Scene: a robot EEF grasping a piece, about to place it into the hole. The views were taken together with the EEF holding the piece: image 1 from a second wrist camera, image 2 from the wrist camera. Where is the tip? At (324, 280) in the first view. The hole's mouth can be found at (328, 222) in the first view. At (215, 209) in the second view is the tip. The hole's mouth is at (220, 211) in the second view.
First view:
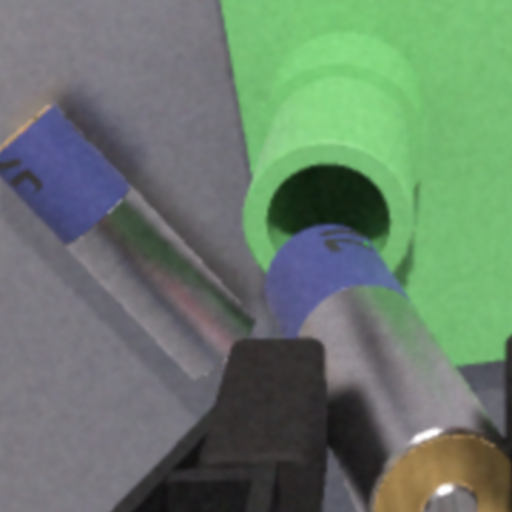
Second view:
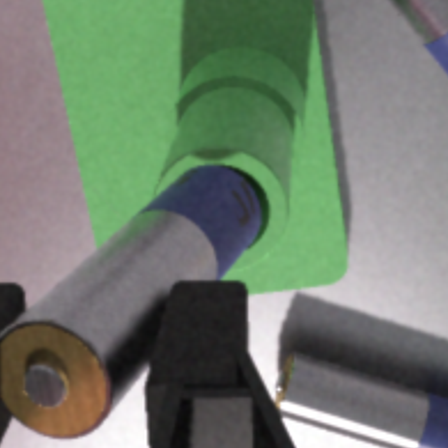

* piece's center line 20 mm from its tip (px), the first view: (364, 353)
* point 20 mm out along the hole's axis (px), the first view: (318, 284)
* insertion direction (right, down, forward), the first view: [-0.04, -0.25, 0.97]
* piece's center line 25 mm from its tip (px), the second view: (145, 281)
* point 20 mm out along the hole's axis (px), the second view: (208, 267)
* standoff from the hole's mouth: 9 mm
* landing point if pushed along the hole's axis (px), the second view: (220, 187)
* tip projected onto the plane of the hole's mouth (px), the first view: (328, 252)

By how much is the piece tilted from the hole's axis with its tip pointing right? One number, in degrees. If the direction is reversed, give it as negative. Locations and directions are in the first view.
-15

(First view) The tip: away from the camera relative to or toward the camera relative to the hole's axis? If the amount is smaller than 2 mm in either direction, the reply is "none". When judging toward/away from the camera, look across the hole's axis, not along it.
away

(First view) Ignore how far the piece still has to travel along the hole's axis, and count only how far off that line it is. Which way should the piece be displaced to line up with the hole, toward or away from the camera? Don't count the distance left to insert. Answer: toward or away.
toward
